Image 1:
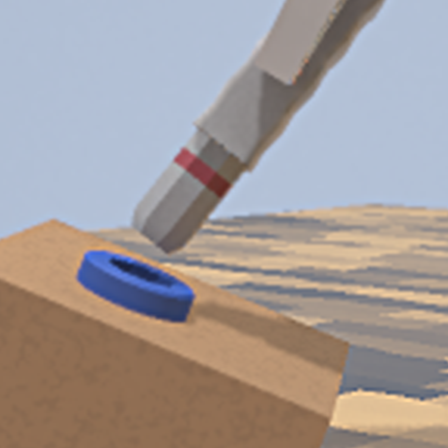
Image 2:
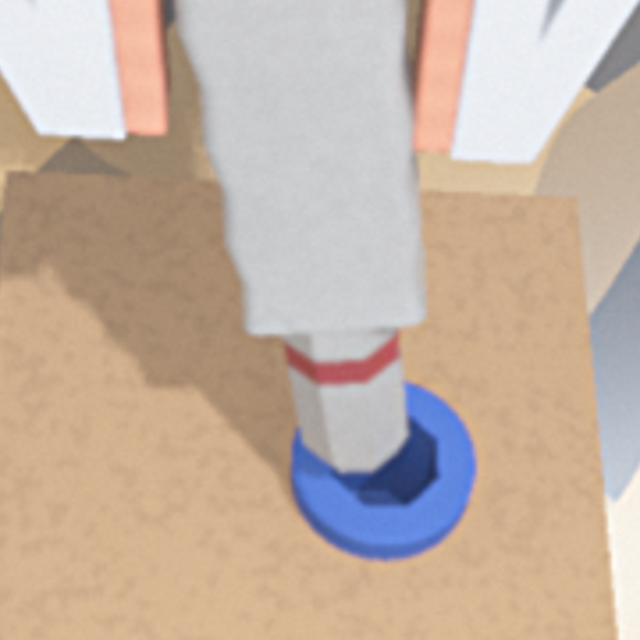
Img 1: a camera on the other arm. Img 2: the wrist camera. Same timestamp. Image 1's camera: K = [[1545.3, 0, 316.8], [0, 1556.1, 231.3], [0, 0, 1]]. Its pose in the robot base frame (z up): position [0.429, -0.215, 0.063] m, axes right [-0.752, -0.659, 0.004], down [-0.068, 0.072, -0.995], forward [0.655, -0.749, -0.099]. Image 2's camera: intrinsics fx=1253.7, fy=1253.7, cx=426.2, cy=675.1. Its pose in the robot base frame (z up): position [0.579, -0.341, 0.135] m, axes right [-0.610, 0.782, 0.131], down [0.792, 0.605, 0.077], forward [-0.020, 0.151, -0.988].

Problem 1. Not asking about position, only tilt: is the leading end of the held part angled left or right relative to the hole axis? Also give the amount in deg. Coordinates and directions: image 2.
Right, 12°
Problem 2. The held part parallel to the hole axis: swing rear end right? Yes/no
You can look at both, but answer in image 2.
Yes
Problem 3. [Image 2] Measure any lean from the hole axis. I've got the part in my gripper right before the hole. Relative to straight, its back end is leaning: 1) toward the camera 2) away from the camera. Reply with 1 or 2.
2
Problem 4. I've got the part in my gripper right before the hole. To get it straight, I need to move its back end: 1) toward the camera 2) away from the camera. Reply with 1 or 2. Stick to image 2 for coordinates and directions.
1
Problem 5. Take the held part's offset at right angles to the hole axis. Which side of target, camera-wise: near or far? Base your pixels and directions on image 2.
Near.
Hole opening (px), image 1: (141, 272)
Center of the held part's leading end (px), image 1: (150, 240)
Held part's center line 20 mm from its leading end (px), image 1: (253, 110)
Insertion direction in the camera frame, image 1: [-0.38, 0.92, 0.12]
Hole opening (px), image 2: (385, 456)
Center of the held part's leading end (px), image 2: (357, 442)
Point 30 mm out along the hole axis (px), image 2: (437, 191)
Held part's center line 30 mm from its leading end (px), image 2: (300, 41)
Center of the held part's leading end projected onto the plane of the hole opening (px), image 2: (354, 465)
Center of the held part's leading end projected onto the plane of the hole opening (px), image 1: (139, 267)
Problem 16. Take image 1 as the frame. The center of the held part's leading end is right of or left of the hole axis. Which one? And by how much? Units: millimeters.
0 mm
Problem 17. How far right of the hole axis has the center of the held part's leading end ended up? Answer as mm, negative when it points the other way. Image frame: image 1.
0
